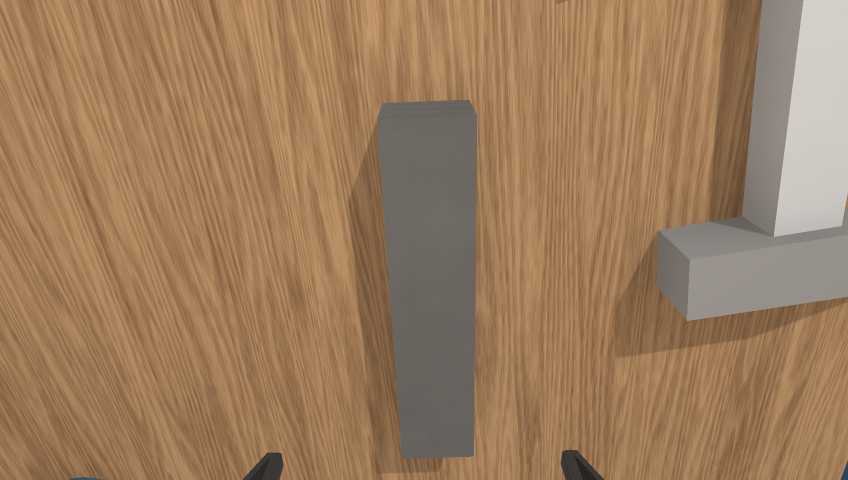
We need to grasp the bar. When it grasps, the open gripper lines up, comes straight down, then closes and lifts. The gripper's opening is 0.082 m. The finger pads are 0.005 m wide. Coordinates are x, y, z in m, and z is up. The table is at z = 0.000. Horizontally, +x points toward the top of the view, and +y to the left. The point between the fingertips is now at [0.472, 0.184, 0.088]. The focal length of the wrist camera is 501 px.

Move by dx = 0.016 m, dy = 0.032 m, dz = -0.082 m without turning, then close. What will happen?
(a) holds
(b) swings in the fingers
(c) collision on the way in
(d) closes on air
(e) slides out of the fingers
c

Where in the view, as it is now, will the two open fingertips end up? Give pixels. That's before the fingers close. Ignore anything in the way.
[250, 276] and [442, 275]

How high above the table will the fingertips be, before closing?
0.006 m

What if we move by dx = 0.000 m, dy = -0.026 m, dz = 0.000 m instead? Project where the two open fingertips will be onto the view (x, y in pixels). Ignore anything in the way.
[371, 458] and [649, 456]
